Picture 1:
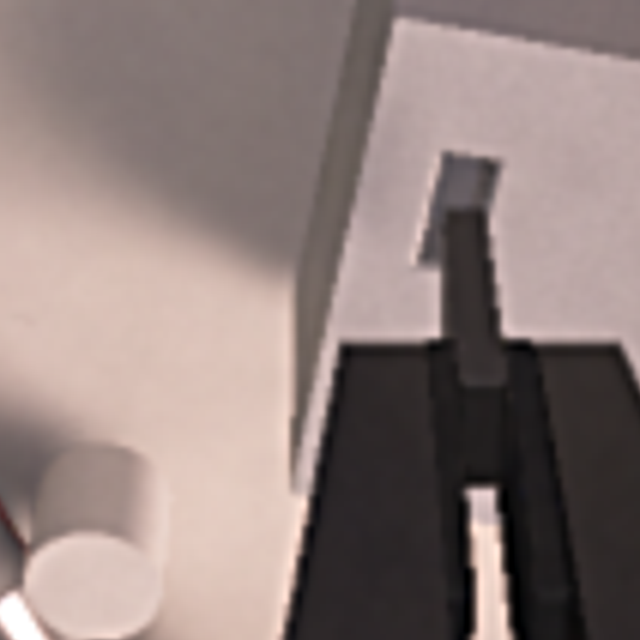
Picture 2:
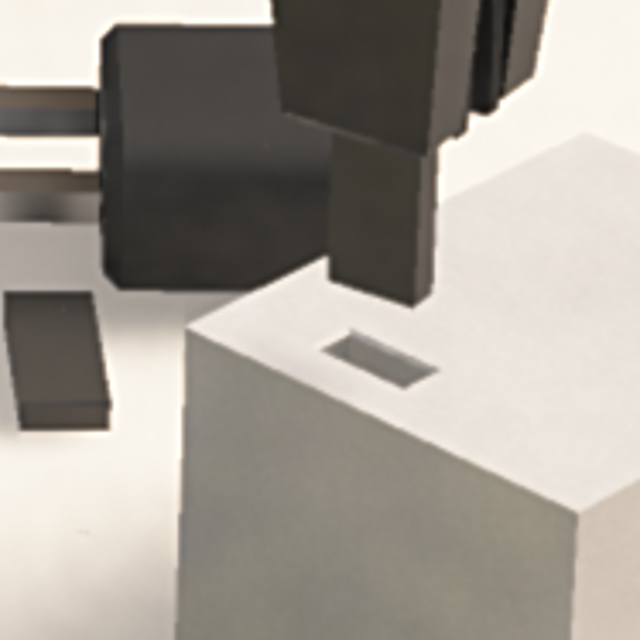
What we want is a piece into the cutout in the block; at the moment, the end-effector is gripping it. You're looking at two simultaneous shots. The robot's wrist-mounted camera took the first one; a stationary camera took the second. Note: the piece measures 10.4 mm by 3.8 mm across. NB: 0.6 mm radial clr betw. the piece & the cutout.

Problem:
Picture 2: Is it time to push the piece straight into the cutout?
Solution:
Not yet. Roll the piece 11 deg clockwise, as seen from its tail end. Then slide it straight in.
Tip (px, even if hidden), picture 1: [462, 257]
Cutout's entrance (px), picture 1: [456, 213]
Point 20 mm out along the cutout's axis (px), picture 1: [468, 333]
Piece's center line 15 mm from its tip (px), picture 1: [472, 350]
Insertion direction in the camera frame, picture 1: [0.00, -0.55, 0.84]
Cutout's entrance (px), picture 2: [375, 358]
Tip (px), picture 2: [379, 291]
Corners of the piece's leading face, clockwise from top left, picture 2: [333, 283], [346, 273], [425, 299], [412, 309]
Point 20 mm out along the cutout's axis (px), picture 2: [383, 183]
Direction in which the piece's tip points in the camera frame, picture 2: [0.00, 0.94, 0.34]
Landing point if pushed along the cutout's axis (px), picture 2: [376, 357]
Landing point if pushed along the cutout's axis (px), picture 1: [458, 213]
